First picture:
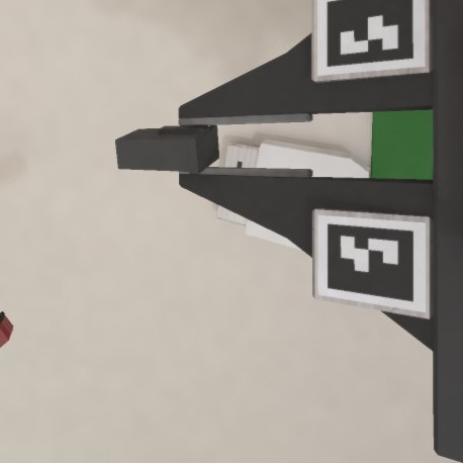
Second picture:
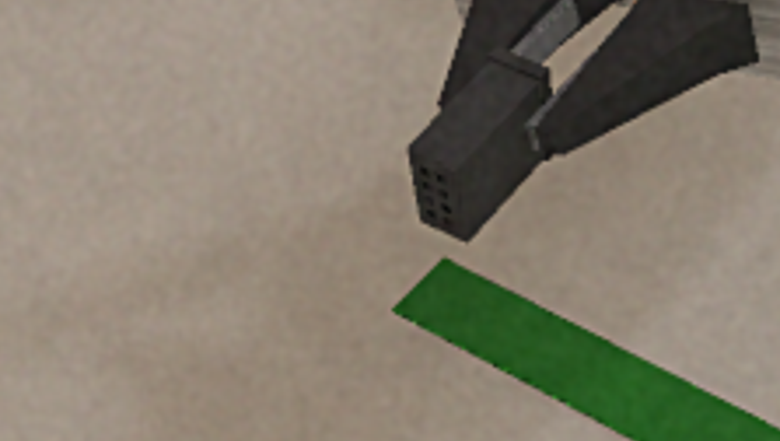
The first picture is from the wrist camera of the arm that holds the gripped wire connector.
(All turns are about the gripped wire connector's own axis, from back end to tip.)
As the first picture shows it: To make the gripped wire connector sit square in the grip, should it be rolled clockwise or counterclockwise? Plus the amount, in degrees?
Clockwise, 13.1°
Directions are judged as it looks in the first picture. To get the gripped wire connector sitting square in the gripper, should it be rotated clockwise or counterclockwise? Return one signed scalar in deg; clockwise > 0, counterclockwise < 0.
13.1
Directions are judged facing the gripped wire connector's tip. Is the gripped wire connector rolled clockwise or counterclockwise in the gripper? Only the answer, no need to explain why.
Clockwise
